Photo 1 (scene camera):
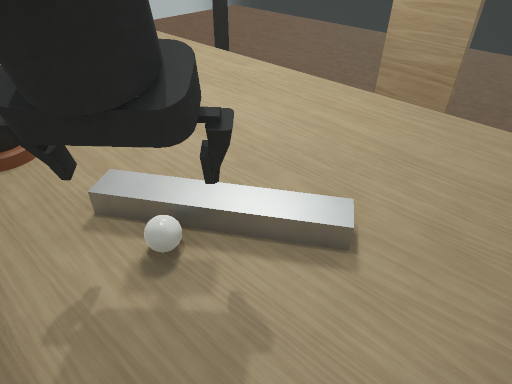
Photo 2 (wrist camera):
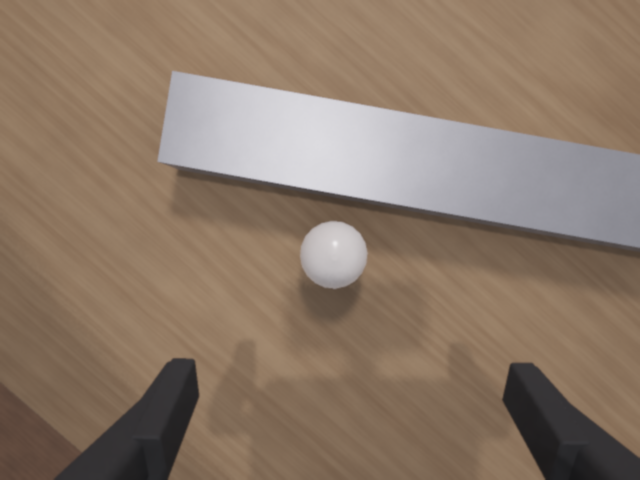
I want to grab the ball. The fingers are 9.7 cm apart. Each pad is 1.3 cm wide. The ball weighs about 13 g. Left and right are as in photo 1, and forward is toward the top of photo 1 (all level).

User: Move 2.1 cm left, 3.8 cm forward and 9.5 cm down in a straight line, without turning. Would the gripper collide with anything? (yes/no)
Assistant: no
